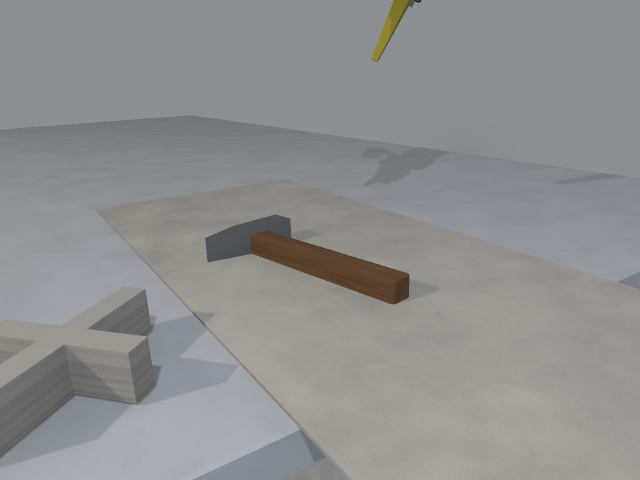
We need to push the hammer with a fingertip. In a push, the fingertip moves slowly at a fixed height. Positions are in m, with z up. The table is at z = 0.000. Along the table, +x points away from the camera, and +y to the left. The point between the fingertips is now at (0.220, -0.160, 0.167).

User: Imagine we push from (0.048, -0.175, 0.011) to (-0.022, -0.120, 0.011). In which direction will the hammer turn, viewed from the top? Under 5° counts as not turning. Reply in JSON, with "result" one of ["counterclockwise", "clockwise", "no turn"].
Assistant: {"result": "clockwise"}
